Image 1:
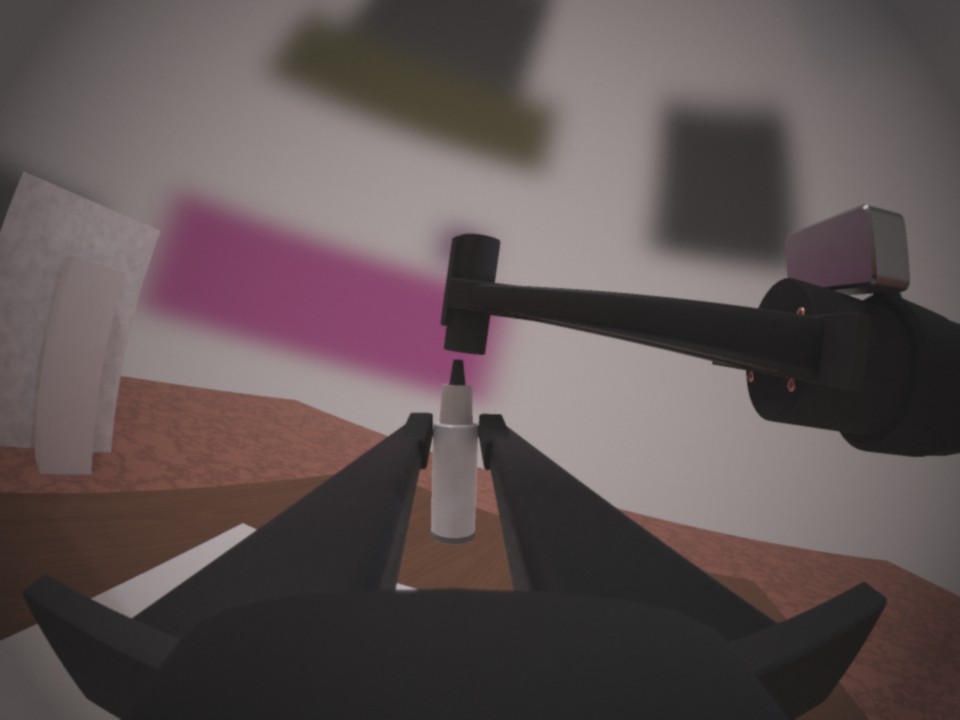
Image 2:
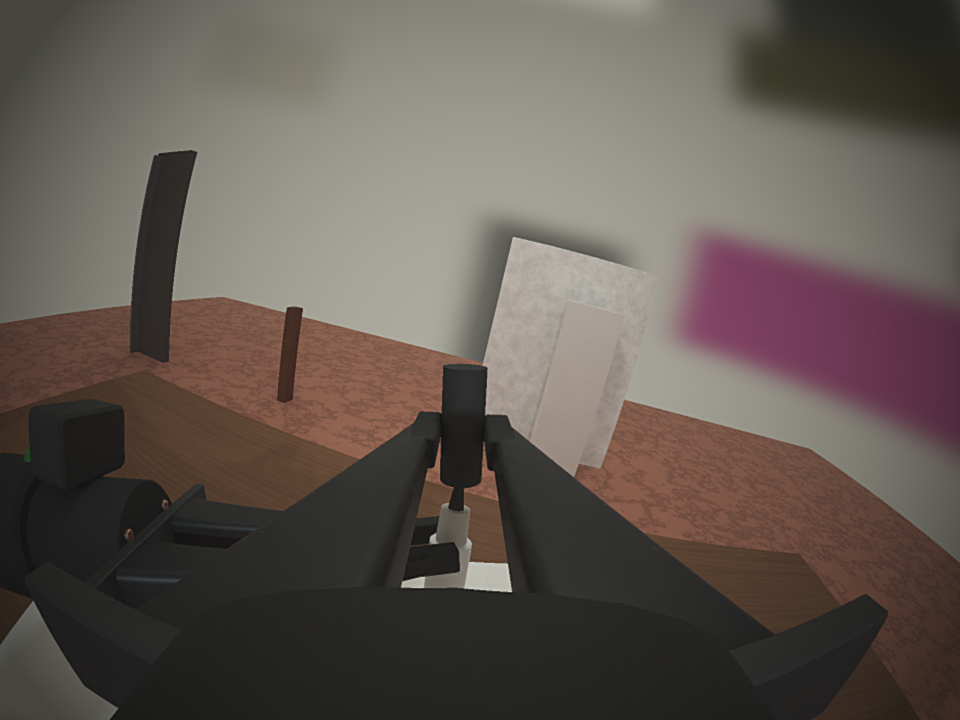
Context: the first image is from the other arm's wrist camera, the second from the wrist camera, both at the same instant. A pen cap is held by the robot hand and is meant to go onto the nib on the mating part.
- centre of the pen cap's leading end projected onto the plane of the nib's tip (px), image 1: (463, 359)
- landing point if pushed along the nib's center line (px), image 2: (459, 487)
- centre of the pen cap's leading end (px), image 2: (460, 479)
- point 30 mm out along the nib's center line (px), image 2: (470, 409)
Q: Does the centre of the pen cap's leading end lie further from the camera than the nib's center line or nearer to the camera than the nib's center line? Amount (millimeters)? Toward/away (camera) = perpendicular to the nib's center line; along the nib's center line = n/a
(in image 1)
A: 0 mm
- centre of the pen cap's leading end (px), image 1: (464, 351)
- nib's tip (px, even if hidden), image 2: (459, 485)
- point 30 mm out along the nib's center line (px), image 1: (461, 281)
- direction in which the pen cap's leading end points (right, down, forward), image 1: [-0.14, 0.99, 0.10]
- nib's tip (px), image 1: (458, 359)
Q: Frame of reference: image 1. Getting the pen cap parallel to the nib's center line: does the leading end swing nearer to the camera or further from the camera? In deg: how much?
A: 7.4° nearer
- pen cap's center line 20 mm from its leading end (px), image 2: (462, 429)
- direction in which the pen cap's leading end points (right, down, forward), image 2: [-0.05, 0.99, 0.14]
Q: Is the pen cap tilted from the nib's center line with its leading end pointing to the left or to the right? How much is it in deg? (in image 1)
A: 5.5° left
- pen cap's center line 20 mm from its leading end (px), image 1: (471, 299)
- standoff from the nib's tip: 3 mm
